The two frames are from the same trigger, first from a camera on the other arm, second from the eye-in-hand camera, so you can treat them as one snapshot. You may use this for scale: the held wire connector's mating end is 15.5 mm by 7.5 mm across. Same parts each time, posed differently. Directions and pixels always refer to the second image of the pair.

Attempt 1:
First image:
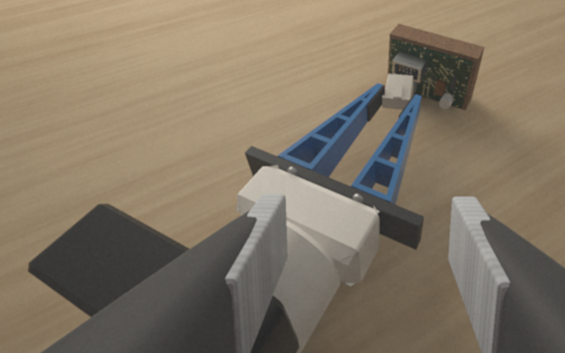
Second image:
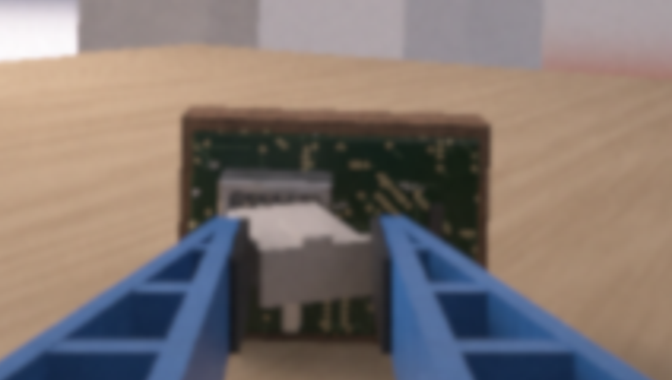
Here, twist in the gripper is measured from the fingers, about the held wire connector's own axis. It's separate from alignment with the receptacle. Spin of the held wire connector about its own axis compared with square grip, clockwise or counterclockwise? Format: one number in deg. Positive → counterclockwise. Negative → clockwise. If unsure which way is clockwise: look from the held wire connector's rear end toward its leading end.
-0.2

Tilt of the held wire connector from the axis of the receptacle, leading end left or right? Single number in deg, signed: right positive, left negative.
-18.7

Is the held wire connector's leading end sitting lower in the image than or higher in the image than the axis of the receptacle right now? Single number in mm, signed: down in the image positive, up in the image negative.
0

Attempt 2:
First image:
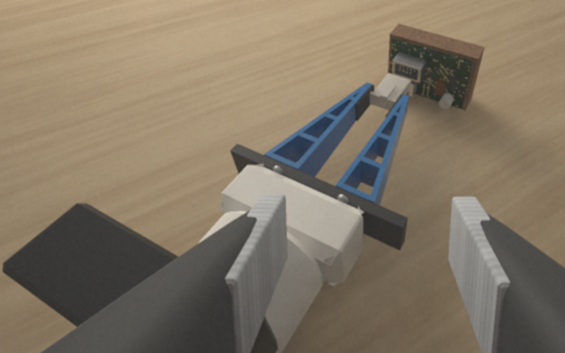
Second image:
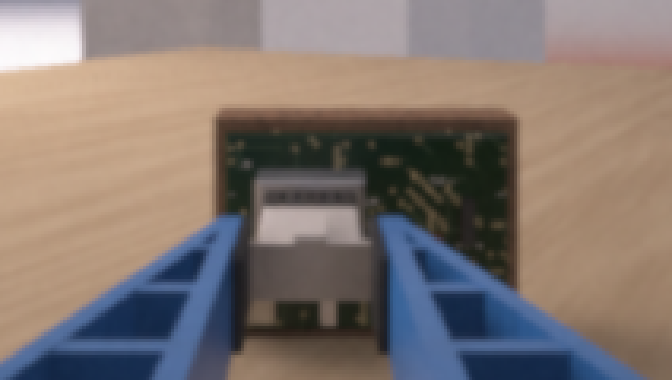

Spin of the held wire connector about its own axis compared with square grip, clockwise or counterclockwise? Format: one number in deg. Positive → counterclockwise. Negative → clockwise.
0.0

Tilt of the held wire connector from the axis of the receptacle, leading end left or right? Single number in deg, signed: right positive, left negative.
0.0

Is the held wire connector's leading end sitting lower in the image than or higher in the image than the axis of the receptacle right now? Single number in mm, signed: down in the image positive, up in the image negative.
0

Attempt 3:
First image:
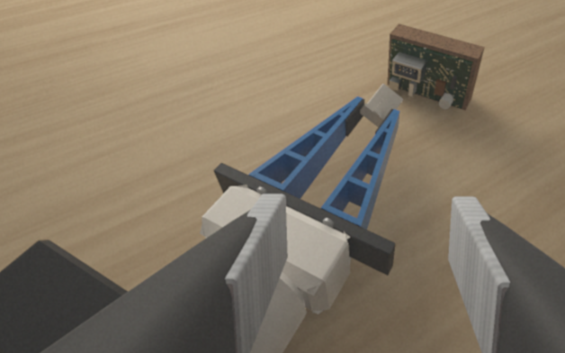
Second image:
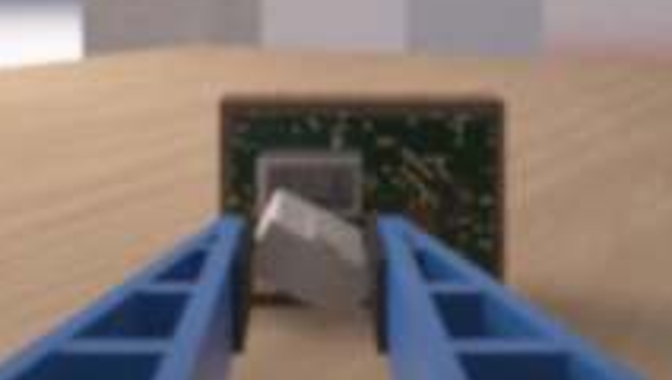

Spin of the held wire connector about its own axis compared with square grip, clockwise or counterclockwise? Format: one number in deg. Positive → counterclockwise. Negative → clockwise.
-27.4

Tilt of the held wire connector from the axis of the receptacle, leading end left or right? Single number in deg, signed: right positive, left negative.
0.0

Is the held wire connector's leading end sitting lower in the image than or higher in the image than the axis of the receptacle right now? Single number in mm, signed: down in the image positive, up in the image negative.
2

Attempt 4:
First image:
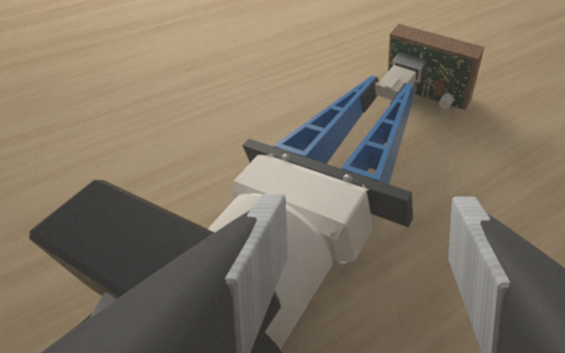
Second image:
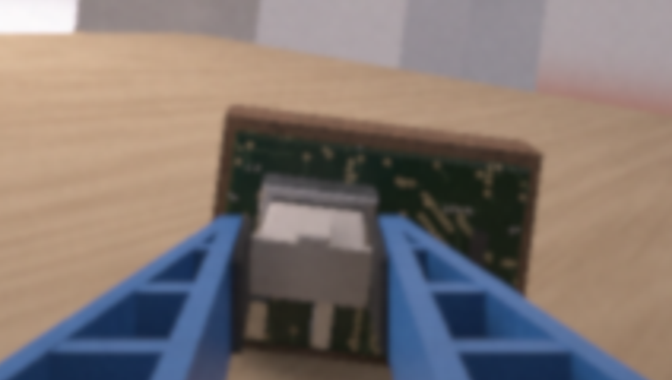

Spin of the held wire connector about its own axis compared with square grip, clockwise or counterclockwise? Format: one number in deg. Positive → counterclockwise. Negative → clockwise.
-6.2

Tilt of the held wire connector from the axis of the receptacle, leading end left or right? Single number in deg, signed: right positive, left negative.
2.2

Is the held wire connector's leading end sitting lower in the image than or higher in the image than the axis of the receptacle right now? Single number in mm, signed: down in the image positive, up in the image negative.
0
